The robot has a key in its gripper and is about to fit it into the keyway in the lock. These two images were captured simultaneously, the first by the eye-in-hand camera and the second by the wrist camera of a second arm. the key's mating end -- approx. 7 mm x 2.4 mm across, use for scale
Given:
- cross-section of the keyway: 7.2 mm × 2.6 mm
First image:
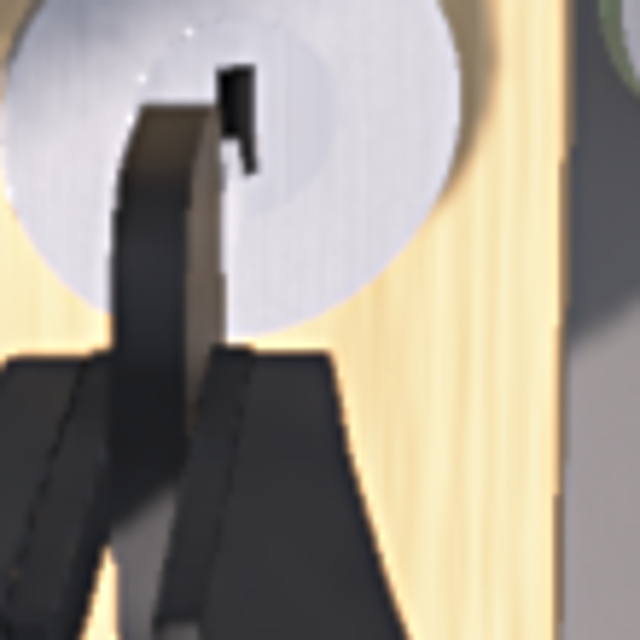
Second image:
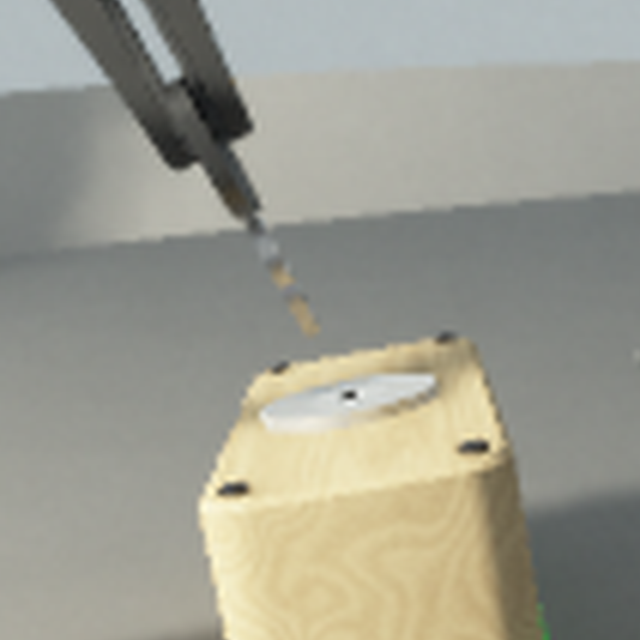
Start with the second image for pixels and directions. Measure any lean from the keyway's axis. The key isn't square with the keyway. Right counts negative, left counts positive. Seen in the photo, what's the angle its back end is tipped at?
17°
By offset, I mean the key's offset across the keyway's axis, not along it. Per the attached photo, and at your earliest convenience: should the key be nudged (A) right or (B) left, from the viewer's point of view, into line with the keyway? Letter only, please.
A
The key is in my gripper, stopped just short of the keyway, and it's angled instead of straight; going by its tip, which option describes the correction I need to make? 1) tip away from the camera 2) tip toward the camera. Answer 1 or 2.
1
